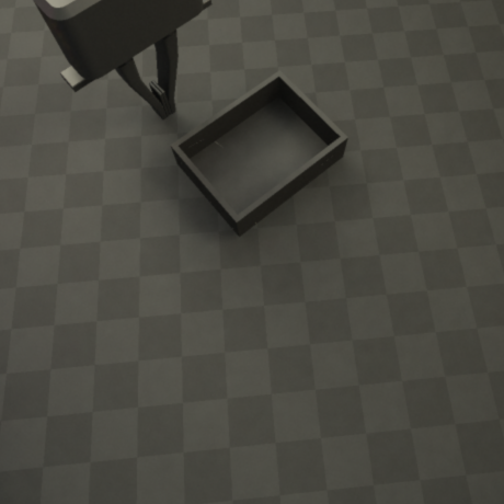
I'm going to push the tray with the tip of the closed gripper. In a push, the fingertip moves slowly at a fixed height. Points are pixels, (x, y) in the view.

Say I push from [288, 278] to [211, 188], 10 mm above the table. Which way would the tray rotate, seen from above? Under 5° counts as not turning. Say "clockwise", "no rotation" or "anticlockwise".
clockwise
